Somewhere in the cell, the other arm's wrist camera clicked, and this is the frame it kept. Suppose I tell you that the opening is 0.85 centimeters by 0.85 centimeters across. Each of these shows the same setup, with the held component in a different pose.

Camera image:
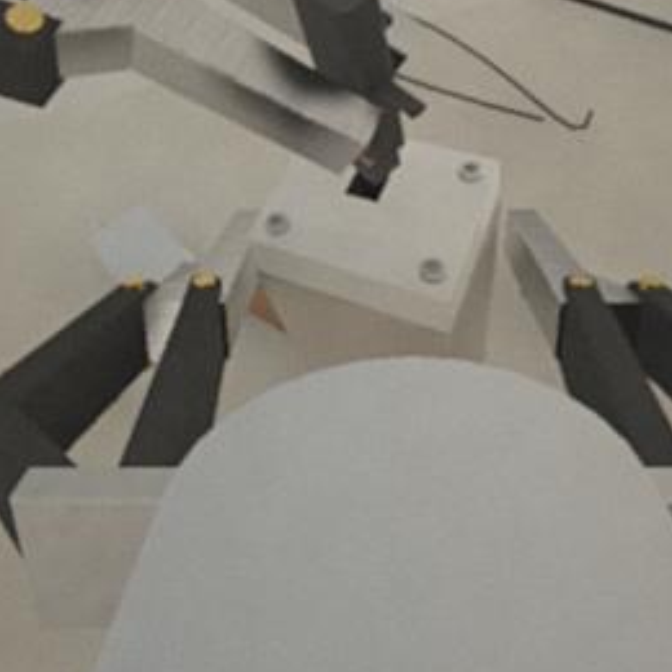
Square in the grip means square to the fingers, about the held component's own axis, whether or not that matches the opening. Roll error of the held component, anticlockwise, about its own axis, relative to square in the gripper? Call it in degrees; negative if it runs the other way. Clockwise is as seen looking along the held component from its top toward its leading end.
-26

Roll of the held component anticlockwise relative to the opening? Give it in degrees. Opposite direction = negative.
-26

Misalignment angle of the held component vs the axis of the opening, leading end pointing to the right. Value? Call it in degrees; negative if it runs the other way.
3

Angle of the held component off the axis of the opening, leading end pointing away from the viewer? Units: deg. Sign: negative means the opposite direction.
2
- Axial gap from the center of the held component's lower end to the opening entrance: 10.7 mm

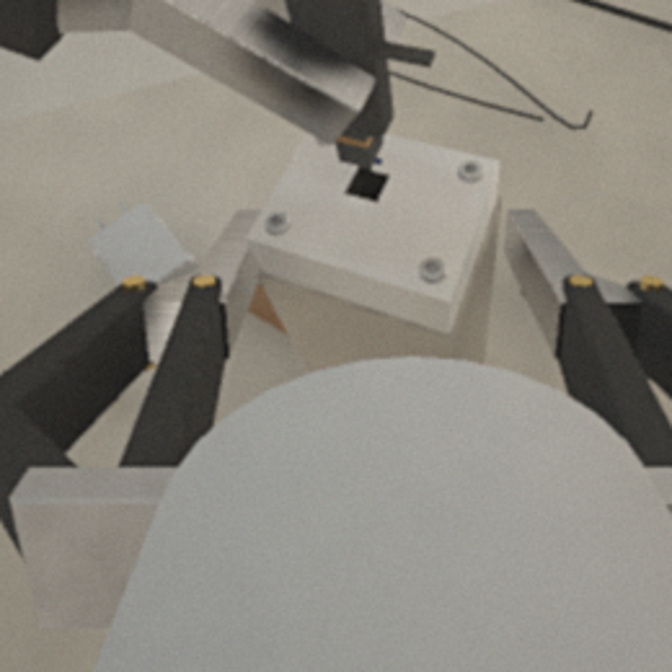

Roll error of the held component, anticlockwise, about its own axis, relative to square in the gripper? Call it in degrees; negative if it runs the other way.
0

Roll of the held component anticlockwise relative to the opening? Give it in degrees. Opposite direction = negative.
0

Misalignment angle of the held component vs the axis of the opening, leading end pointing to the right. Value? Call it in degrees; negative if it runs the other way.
0

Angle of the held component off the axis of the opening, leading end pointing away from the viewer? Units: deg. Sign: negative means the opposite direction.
0
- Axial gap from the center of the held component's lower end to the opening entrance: 11.8 mm
